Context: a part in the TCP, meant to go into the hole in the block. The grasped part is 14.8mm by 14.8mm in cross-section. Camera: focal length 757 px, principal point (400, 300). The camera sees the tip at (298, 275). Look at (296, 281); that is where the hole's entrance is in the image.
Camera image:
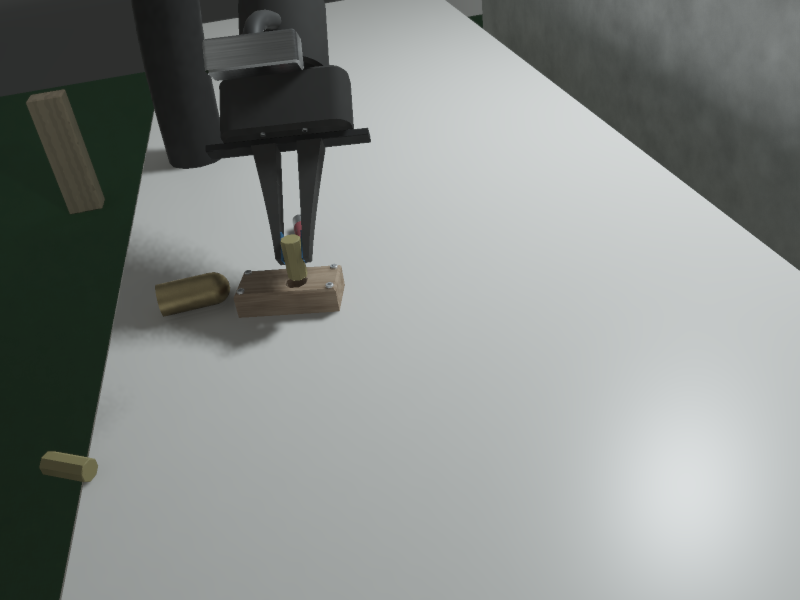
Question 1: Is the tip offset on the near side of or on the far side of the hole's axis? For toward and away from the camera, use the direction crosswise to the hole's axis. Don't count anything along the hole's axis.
Near side
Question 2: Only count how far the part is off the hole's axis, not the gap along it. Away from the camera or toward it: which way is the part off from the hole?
toward
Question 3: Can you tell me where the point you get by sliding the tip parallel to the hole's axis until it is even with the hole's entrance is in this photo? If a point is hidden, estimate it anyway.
(301, 290)
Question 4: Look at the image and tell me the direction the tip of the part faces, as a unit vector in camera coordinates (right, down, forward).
[0.11, 0.83, 0.55]
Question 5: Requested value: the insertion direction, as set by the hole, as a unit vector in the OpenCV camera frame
[0.11, 0.83, 0.55]
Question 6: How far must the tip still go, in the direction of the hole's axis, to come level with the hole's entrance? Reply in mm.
14 mm
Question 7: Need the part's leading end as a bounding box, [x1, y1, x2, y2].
[289, 271, 306, 280]
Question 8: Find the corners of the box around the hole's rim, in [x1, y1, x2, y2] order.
[285, 275, 306, 287]
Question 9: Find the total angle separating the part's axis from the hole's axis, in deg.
0.0 degrees
